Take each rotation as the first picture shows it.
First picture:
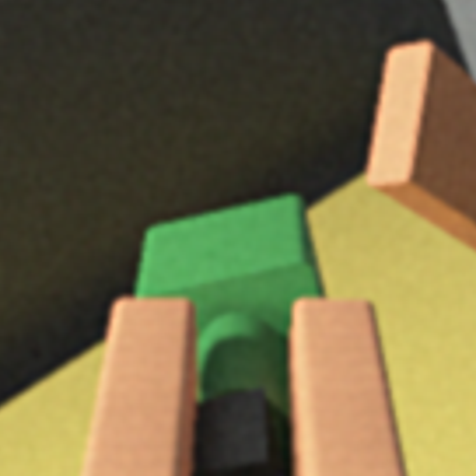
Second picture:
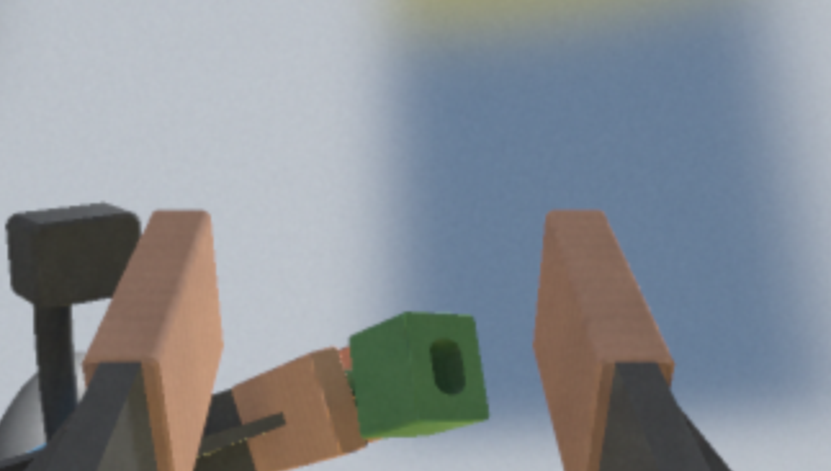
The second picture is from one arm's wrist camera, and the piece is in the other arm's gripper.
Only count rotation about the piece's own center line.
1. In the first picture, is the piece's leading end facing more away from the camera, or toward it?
away
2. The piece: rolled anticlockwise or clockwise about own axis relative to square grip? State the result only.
anticlockwise
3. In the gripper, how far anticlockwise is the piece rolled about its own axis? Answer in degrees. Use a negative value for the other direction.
13.7
